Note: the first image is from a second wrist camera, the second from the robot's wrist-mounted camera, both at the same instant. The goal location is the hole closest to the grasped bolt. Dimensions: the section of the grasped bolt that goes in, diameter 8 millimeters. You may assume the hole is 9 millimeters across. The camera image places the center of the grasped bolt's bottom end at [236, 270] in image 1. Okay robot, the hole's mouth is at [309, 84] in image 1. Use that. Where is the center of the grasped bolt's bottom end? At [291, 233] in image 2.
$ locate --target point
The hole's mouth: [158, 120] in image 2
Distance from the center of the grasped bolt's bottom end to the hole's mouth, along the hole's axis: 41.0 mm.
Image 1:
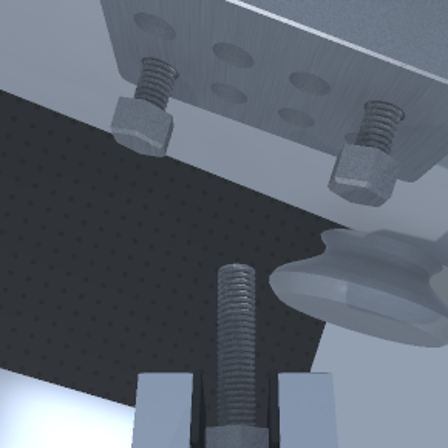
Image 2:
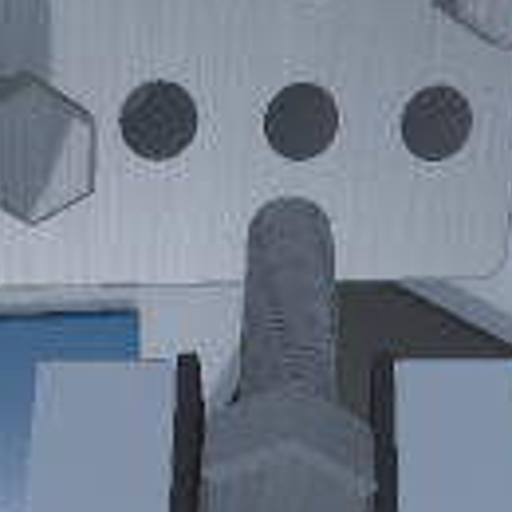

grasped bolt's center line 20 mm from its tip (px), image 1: [236, 363]
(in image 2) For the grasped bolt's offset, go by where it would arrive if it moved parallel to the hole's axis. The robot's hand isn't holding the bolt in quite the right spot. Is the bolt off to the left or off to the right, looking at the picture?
It's off to the right.
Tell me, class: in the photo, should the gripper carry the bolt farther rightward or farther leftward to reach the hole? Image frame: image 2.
It should carry it farther leftward.
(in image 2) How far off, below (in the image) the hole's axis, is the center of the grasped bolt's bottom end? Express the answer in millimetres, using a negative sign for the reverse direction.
1.4
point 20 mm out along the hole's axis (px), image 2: [203, 164]
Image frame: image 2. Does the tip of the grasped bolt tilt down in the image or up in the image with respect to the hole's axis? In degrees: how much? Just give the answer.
13° up
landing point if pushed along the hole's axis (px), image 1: [297, 76]
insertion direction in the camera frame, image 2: [-0.30, -0.42, 0.86]
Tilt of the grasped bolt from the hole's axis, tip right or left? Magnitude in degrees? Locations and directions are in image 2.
17° right
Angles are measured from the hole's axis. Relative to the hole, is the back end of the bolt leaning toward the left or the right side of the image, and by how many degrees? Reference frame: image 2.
Toward the left side, 17 degrees
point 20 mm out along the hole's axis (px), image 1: [280, 178]
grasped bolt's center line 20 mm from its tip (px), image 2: [288, 356]
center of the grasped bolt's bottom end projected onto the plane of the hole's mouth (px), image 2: [184, 131]
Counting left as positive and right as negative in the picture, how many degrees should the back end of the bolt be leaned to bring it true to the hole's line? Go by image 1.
16°
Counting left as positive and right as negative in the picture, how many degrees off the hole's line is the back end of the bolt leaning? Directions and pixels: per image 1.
-16°
